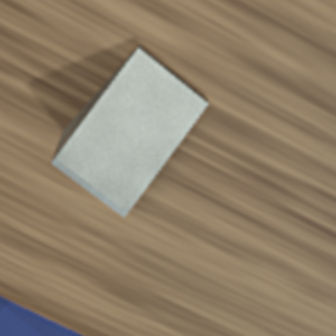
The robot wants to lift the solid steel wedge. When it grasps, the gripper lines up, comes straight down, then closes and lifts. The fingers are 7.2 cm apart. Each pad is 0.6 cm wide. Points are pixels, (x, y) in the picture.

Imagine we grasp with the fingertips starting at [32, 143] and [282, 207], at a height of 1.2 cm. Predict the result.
It's held firmly, and lifts cleanly.
